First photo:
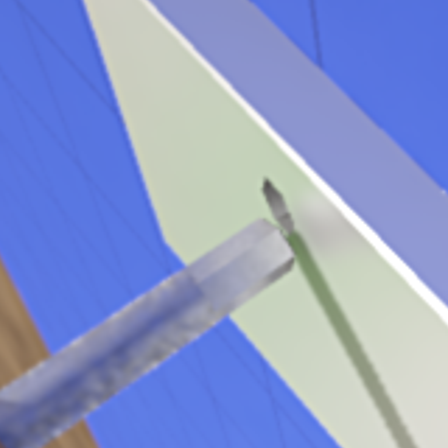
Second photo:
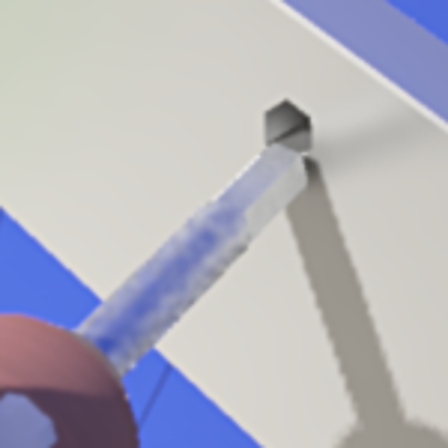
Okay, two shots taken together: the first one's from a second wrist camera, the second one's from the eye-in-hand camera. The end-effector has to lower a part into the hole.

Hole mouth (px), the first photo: (278,207)
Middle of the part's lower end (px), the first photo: (278,242)
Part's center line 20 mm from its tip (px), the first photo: (106,360)
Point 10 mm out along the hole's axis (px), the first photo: (182,250)
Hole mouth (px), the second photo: (287,131)
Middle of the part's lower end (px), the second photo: (282,168)
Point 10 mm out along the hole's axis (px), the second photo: (212,177)
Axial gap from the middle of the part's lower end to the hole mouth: 1.5 mm
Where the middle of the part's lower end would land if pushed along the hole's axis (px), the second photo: (293,162)
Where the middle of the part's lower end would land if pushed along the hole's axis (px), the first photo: (292,235)
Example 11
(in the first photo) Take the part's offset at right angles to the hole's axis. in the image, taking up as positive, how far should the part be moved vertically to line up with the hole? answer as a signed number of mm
+2.8 mm
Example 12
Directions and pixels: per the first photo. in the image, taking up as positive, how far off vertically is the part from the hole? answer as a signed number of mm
-2.8 mm
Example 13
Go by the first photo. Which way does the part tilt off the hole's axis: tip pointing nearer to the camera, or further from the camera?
Further
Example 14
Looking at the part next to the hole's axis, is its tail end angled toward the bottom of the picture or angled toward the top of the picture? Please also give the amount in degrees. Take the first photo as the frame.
Down, 8°
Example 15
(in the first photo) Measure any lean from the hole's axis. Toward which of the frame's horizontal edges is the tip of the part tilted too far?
Toward the top edge
